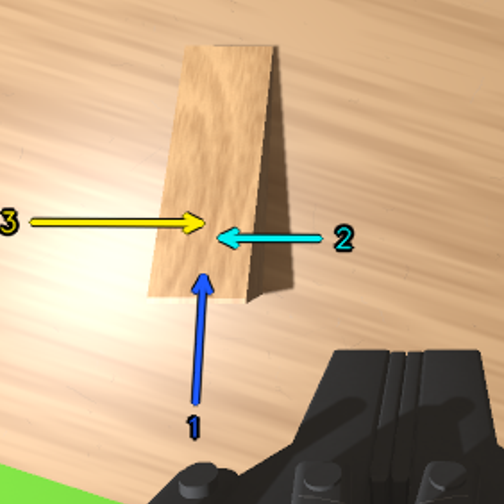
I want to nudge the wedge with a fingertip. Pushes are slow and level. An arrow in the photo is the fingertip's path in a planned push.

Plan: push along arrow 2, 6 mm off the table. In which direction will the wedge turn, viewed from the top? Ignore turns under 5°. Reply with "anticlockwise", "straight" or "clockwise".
clockwise
